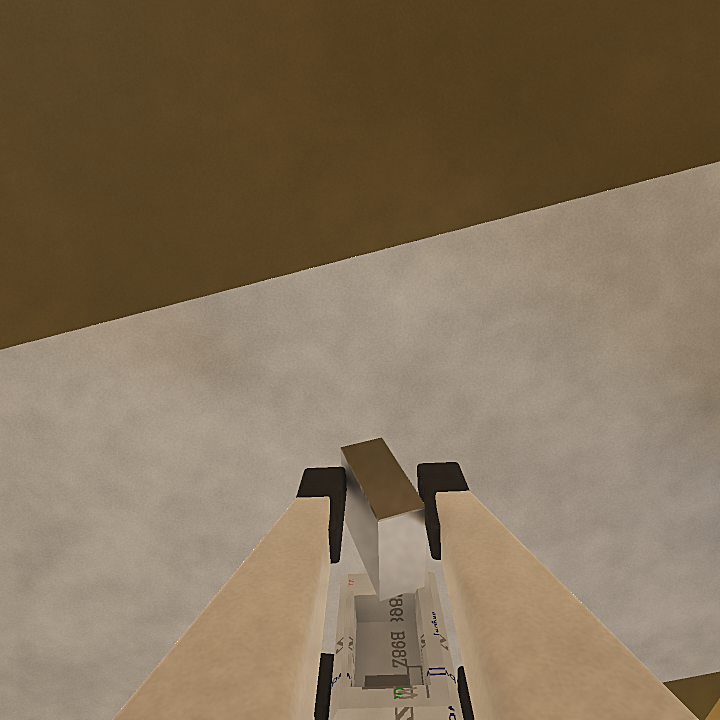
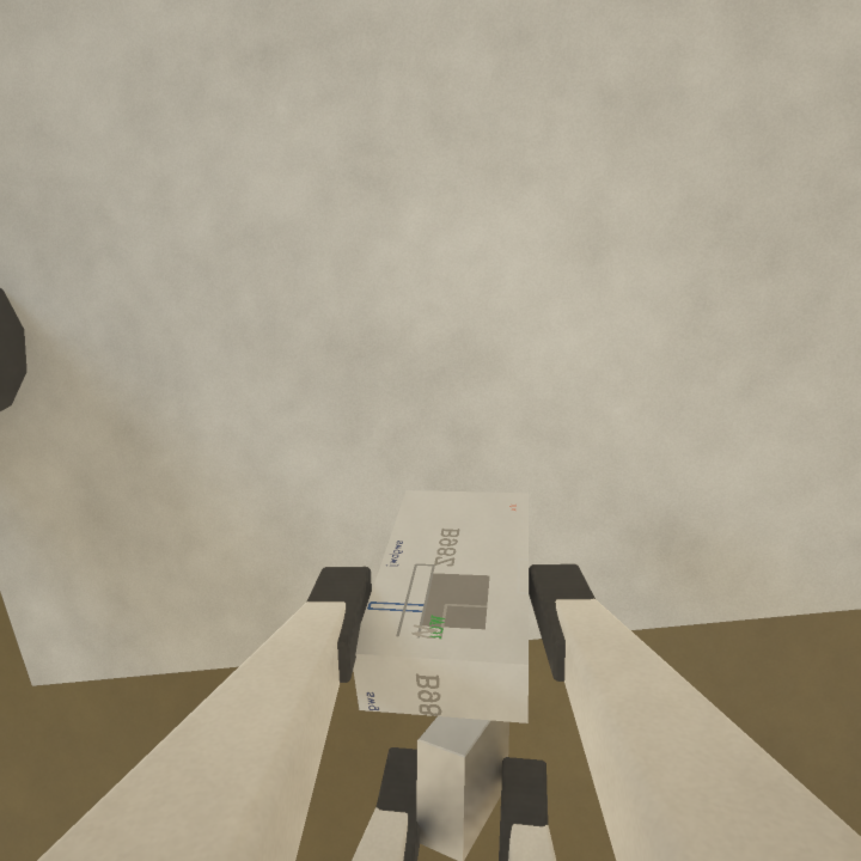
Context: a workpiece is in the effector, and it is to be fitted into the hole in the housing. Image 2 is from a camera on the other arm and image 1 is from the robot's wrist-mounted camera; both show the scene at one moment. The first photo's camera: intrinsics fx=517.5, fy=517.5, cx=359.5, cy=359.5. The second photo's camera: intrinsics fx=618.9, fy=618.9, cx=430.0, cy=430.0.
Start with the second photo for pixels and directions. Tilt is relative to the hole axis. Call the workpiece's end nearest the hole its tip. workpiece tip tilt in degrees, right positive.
3.5
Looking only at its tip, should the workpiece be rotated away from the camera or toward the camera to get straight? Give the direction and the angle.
Toward the camera, 16.0°
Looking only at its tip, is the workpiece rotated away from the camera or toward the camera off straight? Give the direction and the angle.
Away from the camera, 16.0°
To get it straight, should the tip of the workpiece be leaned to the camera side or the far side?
Lean it 16.0° to the camera side.
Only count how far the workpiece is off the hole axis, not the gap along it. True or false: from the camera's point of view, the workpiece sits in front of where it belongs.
True
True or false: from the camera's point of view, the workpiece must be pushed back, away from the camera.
True
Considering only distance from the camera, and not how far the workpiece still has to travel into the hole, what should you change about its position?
Move it farther from the camera
